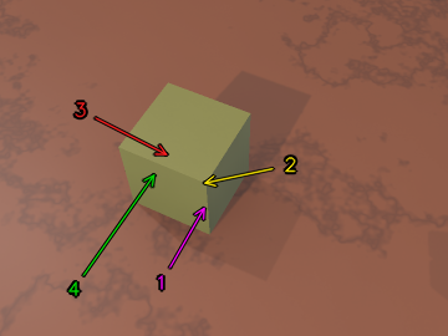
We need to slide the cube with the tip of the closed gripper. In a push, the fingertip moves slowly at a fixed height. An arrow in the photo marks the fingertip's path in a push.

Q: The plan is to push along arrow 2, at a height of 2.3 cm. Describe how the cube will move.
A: It slides, and turns clockwise by about 20° (seen from above).
